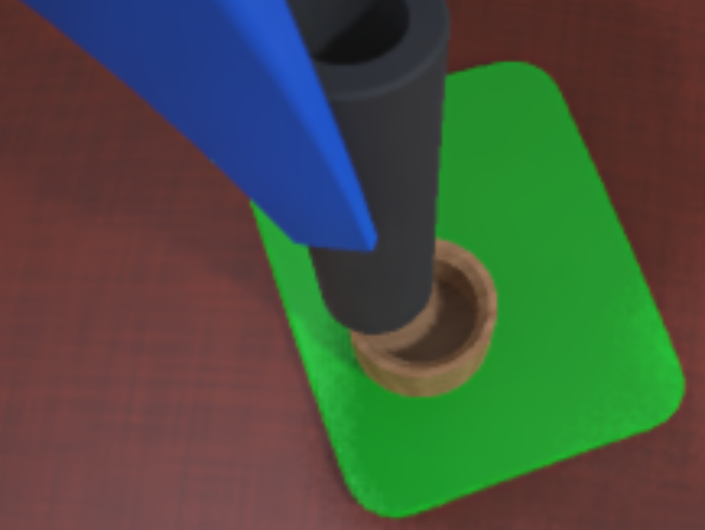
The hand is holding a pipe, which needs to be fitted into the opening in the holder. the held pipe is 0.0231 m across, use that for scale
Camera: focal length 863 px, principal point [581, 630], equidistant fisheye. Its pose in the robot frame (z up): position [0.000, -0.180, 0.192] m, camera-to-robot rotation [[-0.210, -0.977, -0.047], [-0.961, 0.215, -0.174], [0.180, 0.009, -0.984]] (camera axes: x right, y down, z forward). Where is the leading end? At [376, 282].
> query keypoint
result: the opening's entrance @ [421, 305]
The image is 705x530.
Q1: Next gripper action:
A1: Move the pipe 8.9 mm right and 4.6 mm closer to the camera. Then slide it straight in.
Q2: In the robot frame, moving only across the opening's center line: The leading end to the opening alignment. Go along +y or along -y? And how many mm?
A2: 8.4 mm -y
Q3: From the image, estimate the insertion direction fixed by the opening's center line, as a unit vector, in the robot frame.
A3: [0.00, 0.00, -1.00]
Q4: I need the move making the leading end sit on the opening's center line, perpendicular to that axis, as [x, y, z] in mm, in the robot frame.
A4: [-5.6, -8.4, 0.0]
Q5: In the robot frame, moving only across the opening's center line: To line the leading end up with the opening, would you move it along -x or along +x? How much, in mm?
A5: 5.6 mm -x
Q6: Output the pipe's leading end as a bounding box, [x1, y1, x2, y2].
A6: [320, 232, 432, 334]
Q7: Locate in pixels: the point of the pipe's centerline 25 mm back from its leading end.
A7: [370, 229]
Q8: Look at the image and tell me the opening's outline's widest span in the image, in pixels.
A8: 116
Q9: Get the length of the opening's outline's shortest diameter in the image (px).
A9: 105
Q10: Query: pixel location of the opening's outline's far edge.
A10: [418, 253]
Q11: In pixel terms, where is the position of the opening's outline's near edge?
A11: [425, 359]
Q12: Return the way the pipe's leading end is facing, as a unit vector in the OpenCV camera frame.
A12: [-0.18, -0.01, 0.98]
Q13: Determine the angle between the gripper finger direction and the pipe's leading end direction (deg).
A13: 12
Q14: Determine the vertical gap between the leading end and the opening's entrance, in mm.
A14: 3.4
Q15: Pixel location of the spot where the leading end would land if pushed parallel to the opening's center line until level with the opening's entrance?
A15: [377, 288]
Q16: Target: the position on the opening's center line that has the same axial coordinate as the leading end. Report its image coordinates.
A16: [421, 299]
